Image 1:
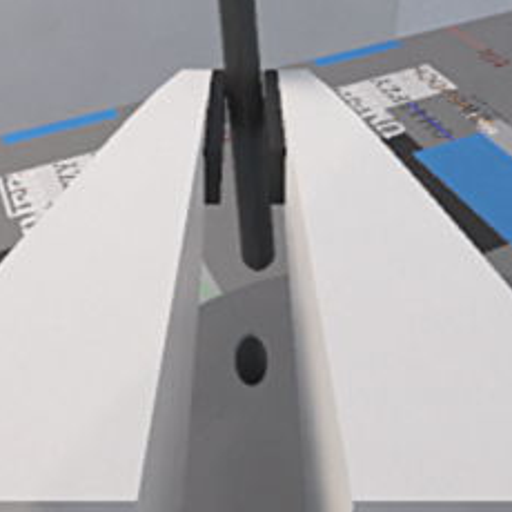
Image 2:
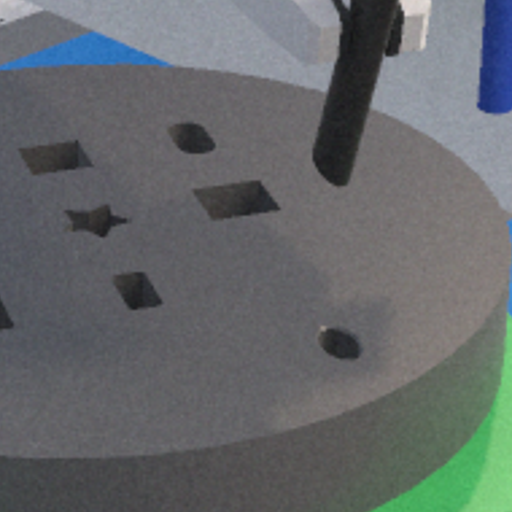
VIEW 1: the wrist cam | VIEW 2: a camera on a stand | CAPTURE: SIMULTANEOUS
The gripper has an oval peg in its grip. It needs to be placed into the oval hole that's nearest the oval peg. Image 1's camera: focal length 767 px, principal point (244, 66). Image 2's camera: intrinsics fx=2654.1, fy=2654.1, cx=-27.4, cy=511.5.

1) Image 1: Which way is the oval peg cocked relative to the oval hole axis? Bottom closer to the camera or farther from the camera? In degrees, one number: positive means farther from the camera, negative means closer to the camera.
-16
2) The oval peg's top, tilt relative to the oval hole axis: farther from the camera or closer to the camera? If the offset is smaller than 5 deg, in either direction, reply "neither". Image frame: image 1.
farther
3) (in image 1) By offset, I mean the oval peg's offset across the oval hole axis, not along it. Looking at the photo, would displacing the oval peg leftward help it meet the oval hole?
Yes
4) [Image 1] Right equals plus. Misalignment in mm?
1.1 mm
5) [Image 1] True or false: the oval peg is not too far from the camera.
True
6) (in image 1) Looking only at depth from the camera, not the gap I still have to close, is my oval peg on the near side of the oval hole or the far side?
It's on the near side.
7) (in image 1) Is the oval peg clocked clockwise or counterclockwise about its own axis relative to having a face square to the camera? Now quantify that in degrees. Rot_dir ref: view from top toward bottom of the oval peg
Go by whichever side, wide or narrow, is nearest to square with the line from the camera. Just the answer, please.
clockwise, 2 deg
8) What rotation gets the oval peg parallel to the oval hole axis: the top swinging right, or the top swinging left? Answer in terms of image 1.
right
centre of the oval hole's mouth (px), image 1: (251, 358)
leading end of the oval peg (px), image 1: (258, 256)
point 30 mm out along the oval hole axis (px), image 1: (252, 257)
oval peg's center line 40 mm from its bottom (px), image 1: (240, 50)
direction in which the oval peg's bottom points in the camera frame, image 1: [0.08, 0.97, 0.24]
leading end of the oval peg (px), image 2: (330, 166)
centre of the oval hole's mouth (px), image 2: (339, 342)
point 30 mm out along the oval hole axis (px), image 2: (344, 201)
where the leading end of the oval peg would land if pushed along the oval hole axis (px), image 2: (325, 331)
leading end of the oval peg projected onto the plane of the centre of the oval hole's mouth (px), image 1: (257, 377)
